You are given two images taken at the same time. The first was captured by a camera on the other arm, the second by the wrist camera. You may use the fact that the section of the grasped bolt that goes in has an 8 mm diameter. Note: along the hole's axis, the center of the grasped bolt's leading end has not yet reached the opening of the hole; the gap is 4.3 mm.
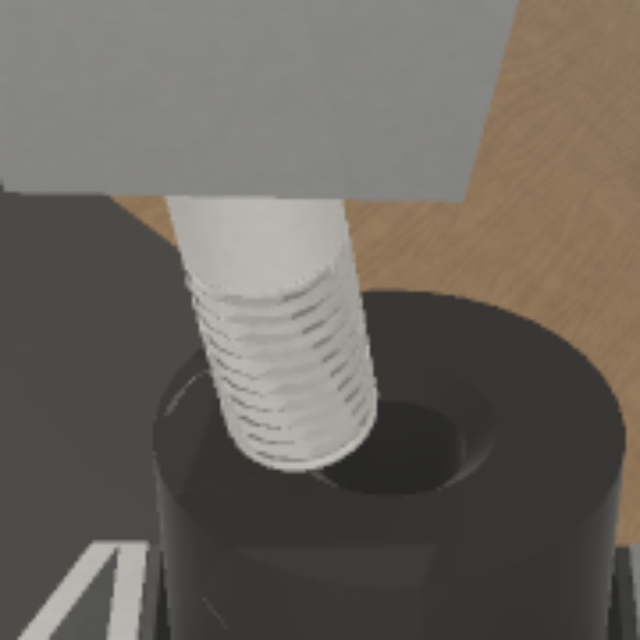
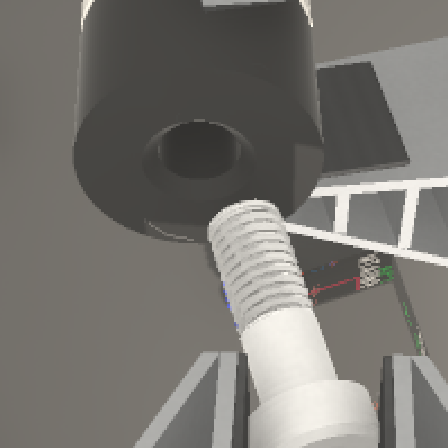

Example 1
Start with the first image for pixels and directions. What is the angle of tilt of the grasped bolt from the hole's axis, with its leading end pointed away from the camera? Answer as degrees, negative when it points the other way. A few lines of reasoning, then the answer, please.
Leading end at x=302, y=413
10 mm back along its center line: x=273, y=282
If it were straight, that would be at x=297, y=249
The difference has a component of 27.2 px towards the camera
At about 11.91 px/mm, that's 27.2 / 11.91 = 2.3 mm
Its back end leans asin(2.3 / 10) = 13° that way, so its leading end points away from the camera
So: 13
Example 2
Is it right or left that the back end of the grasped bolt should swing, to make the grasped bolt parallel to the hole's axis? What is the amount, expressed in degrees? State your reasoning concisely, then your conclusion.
Leading end at x=302, y=413
10 mm back along its center line: x=273, y=282
If it were straight, that would be at x=297, y=249
The difference has a component of 23.6 px left
At about 21.02 px/mm, that's 23.6 / 21.02 = 1.1 mm
Its back end leans asin(1.1 / 10) = 6° that way, so its leading end points right
So: right, 6 degrees
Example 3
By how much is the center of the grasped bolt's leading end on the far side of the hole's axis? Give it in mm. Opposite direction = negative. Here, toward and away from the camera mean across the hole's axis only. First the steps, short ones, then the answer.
The first image: leading end at x=302, y=413, hole at x=389, y=425
The second image: leading end at x=243, y=221, hole at x=199, y=162
Let g be the gap along the axis, d the offset away from the first image's camera, and s the offset to the right in the first image
s ≈ -4.5 mm
In the first image it looks 0.6 mm out along the axis: 0.78 g + 0.62 d + 0.02 s = 0.6
In the second image it looks 4.5 mm across the axis (right is positive): -1.0 d - 0.04 s = 4.5
Solving: g = 4.3 mm, d = -4.3 mm
So: -4.3
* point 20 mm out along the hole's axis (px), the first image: x=390, y=97
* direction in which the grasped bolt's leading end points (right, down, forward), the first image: [0.10, 0.57, 0.82]
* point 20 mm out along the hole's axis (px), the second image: x=201, y=317
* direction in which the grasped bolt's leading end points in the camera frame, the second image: [-0.27, -0.84, 0.48]
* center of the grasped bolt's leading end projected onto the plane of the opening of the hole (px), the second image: x=242, y=191
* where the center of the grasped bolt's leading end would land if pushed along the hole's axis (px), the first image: x=304, y=477
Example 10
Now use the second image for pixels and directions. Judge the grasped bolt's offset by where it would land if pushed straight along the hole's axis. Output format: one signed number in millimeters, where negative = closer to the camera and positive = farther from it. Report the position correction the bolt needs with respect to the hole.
-4.5
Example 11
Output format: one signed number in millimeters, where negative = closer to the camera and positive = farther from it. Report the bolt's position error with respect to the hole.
4.5
